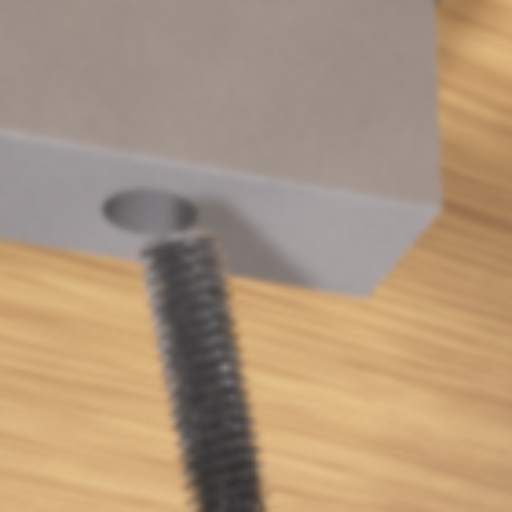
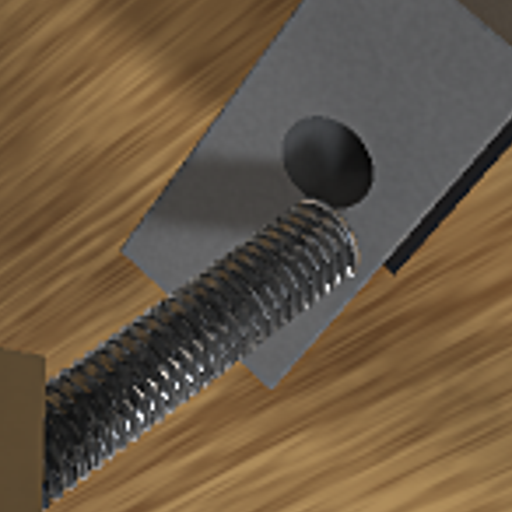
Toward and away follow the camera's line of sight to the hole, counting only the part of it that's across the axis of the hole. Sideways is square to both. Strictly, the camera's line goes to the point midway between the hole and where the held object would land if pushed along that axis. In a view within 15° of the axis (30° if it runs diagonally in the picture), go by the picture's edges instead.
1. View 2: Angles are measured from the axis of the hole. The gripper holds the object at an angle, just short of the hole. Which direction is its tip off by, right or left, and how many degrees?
Right, 9.4 degrees
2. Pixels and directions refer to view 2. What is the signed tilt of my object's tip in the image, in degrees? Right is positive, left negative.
9.4°
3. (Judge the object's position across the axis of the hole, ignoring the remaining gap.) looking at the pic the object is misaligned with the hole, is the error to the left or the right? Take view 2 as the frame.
to the right
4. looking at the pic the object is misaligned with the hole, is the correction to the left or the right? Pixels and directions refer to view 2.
to the left
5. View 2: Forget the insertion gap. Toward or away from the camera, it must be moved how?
Toward the camera
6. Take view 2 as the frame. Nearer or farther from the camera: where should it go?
nearer
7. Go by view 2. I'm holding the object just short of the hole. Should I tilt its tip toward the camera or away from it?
Away from the camera.
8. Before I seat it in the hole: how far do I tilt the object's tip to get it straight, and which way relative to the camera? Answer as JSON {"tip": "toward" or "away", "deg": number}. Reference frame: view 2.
{"tip": "away", "deg": 18.0}
